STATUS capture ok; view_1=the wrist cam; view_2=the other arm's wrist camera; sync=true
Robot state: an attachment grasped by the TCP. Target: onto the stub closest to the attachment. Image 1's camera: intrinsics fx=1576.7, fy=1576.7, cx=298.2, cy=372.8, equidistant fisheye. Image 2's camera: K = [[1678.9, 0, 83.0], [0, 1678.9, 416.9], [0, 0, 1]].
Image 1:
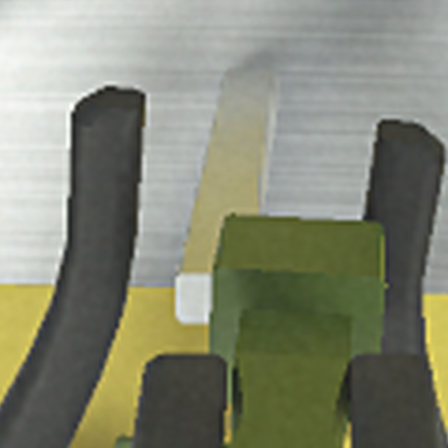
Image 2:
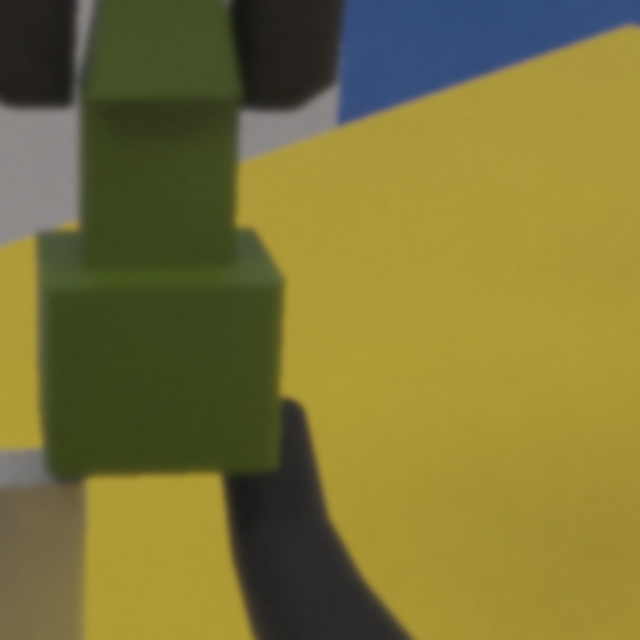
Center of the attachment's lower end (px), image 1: (299, 281)
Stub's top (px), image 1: (212, 299)
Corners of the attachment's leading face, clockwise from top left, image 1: (222, 212), (384, 221), (374, 348), (218, 339)
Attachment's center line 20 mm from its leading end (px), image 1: (293, 365)
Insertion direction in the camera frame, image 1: [0.04, -0.51, 0.86]
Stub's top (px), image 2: (30, 466)
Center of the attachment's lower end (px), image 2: (152, 437)
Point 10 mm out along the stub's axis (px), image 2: (29, 344)
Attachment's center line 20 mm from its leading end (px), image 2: (156, 184)
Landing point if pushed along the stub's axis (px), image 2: (152, 444)
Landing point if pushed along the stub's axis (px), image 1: (300, 278)
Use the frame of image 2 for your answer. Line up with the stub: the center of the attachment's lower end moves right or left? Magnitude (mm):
9.3 mm left
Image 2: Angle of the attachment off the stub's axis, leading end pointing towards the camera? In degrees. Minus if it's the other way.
3.3
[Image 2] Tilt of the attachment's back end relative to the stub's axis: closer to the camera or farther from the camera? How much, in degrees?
3.3 degrees farther
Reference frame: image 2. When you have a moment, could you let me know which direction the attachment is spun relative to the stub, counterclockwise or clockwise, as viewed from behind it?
Clockwise
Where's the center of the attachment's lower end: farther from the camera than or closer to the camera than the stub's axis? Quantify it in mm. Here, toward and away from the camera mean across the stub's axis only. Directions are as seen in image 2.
3.9 mm farther
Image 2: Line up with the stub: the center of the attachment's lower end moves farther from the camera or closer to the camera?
Closer
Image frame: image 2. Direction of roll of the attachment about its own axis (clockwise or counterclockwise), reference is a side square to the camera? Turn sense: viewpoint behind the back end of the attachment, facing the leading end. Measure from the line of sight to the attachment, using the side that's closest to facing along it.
Counterclockwise
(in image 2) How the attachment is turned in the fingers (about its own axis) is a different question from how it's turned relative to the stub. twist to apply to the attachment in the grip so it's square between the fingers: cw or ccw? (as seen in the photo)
ccw
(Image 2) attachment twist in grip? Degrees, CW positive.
+2.8°
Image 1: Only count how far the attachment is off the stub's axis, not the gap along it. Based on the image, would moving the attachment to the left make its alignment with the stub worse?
No
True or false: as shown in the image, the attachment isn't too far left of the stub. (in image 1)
True
